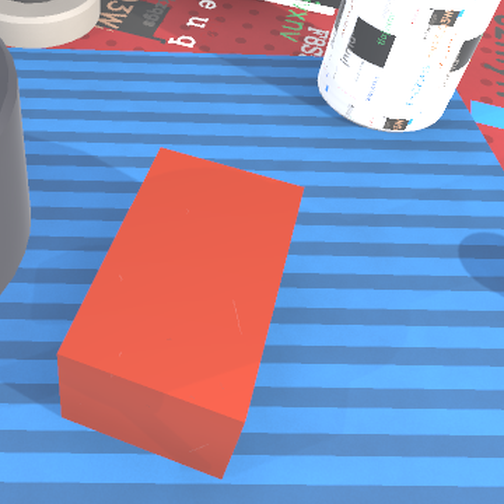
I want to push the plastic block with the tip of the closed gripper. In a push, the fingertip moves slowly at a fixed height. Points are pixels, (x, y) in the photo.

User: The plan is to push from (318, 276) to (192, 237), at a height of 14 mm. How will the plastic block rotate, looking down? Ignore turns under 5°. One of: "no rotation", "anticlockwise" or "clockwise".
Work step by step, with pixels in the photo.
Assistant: In the photo, it goes mostly left.
The center of mass is at (188, 297). Projected to the push's height, it's at (185, 310).
The push's line passes above the center of mass.
Pushing left, above the center of mass, turns it counterclockwise.
Answer: anticlockwise
